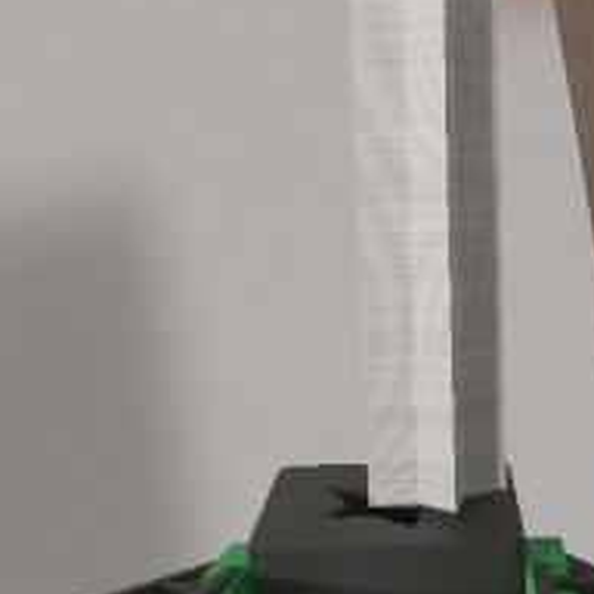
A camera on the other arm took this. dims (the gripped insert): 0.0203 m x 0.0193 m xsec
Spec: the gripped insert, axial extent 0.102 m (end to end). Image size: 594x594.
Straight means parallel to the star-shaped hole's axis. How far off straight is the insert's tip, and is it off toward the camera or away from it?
2°, toward the camera

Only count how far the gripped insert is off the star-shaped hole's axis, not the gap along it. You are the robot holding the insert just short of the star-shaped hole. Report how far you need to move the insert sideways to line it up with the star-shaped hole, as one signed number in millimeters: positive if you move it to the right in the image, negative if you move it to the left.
-6.2 mm

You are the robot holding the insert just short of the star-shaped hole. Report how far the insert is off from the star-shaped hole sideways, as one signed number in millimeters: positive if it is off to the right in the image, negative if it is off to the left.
+6.2 mm
